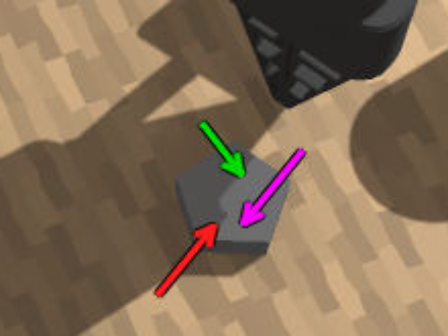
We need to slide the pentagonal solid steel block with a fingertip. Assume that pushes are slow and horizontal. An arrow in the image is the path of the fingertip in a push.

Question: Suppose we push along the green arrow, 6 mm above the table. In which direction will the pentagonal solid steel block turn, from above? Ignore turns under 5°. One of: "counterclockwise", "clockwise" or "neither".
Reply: clockwise
